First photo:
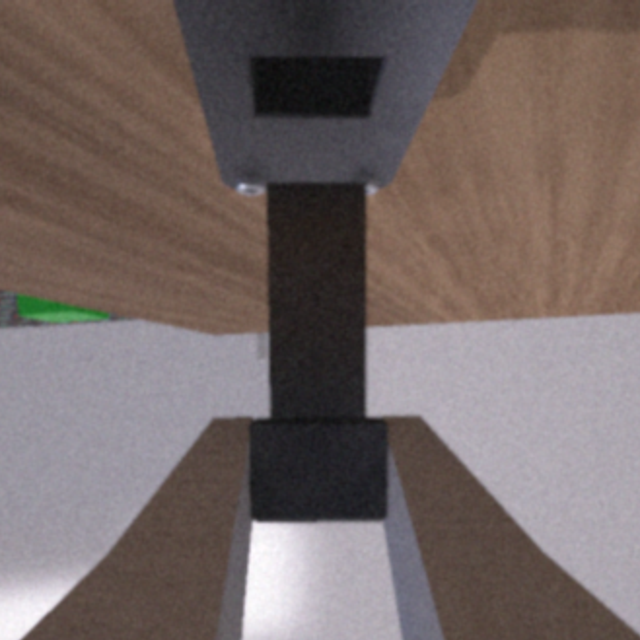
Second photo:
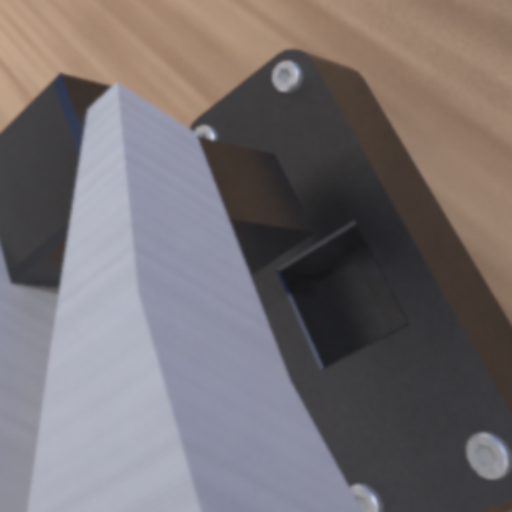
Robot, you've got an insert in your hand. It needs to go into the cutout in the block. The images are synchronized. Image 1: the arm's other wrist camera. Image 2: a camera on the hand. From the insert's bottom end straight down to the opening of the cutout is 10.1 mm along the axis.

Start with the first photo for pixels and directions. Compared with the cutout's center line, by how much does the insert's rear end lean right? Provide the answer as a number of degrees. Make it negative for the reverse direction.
0
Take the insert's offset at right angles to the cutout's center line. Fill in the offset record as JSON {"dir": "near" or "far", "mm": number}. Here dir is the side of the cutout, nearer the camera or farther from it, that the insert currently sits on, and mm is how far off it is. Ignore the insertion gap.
{"dir": "far", "mm": 14}
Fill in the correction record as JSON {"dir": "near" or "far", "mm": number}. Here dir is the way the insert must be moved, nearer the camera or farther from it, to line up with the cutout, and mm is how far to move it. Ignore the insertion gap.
{"dir": "near", "mm": 14}
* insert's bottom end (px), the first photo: (315, 197)
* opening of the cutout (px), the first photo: (314, 90)
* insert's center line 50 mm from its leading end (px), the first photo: (317, 508)
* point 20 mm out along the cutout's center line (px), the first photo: (315, 239)
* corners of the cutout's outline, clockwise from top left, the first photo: (249, 57), (384, 58), (367, 117), (255, 116)
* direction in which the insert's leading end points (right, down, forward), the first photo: [-0.01, -1.00, -0.08]
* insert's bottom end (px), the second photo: (262, 215)
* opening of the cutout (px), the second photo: (338, 295)
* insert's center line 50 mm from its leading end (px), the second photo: (34, 176)
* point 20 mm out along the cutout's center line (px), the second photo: (262, 288)
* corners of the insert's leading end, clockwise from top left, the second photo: (214, 200), (274, 154), (315, 232), (249, 277)
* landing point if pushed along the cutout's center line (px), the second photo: (297, 221)
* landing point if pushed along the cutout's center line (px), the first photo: (315, 132)
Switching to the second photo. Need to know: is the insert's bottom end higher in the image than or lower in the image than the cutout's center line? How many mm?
higher, 11 mm
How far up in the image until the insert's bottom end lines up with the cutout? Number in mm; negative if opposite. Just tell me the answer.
-11
